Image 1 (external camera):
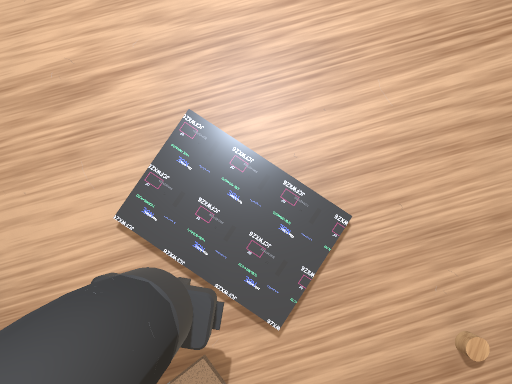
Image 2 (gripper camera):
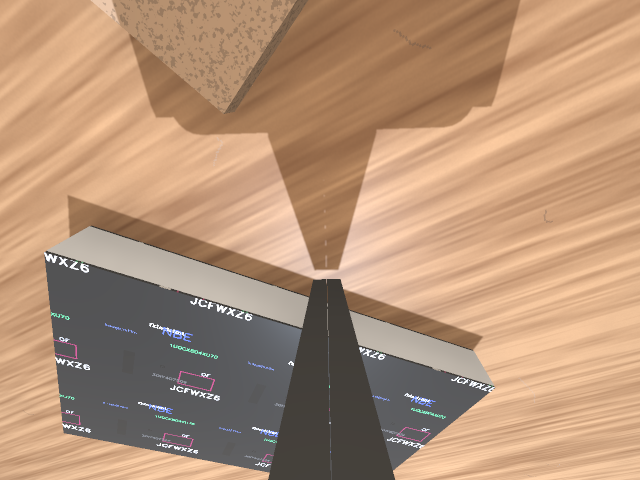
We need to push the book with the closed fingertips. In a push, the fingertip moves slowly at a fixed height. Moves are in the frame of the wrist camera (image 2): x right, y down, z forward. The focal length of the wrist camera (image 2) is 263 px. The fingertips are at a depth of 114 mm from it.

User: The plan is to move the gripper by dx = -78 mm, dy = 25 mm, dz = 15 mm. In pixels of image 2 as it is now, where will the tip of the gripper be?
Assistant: [166, 336]

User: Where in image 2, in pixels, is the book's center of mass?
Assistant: [264, 392]

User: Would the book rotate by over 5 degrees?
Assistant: Yes.
